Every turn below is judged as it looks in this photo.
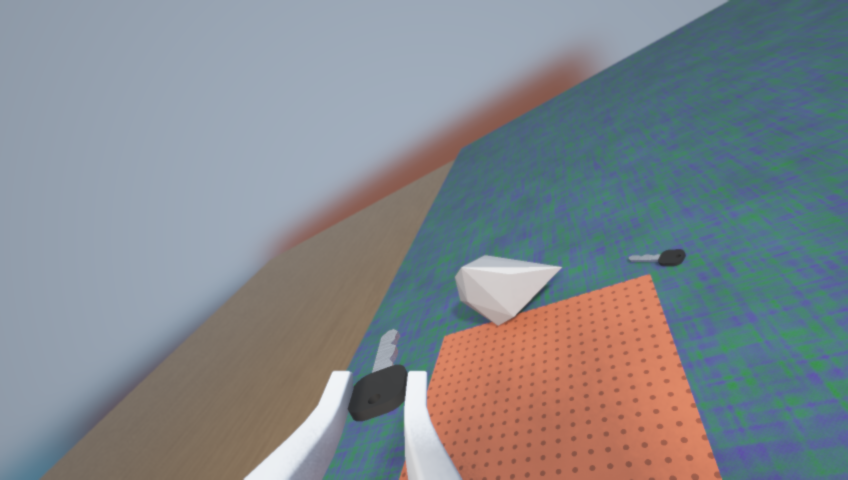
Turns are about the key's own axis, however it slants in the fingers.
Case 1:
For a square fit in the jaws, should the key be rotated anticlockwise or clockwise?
clockwise
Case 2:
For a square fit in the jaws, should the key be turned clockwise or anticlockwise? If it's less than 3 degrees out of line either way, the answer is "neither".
clockwise
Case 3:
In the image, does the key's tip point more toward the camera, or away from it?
away
